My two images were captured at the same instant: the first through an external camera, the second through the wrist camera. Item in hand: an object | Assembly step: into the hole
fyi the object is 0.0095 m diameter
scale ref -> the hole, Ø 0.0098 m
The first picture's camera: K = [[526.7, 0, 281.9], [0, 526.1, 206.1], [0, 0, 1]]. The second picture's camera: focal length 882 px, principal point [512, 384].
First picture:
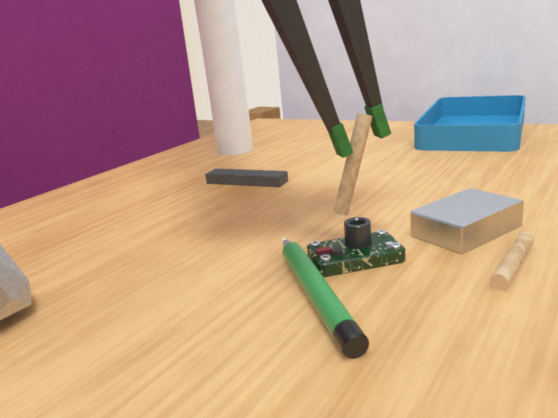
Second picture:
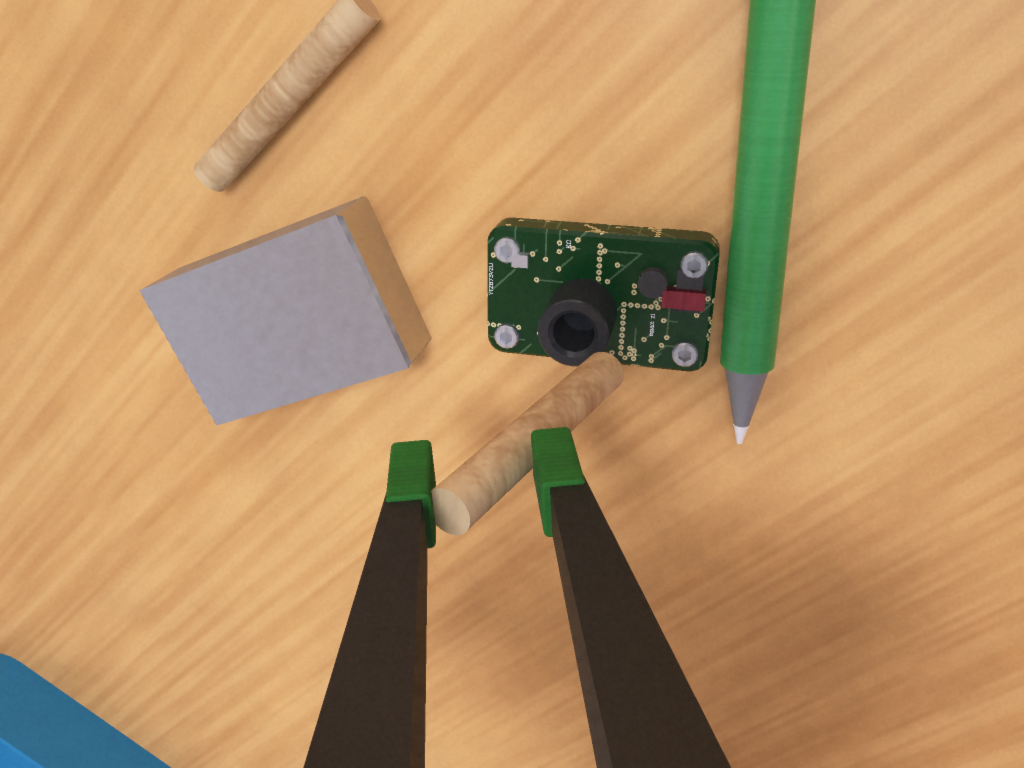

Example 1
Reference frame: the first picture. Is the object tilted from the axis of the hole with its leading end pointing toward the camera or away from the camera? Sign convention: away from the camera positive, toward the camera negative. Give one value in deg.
-7
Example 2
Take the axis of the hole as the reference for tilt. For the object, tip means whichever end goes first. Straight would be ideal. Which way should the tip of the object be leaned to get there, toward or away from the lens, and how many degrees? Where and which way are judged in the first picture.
Away from the lens, 7°
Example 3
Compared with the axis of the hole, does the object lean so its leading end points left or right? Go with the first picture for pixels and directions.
Left
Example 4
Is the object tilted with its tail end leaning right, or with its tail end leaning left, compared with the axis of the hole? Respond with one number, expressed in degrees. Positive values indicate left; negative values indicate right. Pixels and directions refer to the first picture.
-17
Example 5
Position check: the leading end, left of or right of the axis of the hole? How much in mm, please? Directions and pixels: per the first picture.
Left, 10.0 mm
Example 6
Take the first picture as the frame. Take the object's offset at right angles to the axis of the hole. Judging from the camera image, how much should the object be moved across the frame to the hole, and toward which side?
10.0 mm toward the right
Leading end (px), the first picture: [340, 212]
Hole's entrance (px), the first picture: [357, 221]
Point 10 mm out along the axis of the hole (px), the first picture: [356, 206]
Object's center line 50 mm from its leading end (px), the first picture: [359, 135]
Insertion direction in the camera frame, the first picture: [0.09, 0.94, 0.33]
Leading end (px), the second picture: [604, 371]
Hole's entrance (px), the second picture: [572, 334]
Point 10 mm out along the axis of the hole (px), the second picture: [565, 351]
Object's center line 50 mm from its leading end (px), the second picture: [487, 476]
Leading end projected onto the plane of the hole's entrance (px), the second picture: [607, 361]
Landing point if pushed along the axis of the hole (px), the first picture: [341, 220]
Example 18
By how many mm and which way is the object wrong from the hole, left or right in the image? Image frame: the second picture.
9.9 mm right
